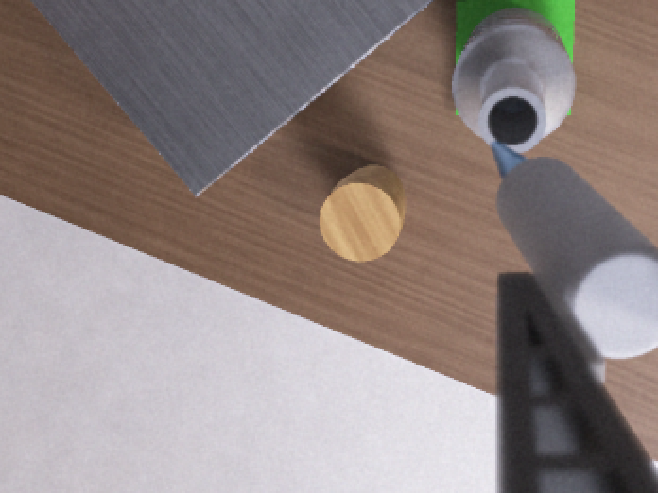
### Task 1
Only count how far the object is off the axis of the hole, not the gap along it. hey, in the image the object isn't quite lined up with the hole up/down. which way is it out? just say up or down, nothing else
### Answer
down
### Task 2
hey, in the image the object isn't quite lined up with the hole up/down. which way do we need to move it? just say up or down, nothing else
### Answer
up
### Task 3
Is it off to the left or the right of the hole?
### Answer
left
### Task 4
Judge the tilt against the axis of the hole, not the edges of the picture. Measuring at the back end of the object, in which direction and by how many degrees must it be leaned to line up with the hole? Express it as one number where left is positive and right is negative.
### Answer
+10°
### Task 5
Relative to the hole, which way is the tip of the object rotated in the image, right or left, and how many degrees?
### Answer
Left, 10 degrees
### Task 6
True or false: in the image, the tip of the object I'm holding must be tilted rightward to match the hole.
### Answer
True
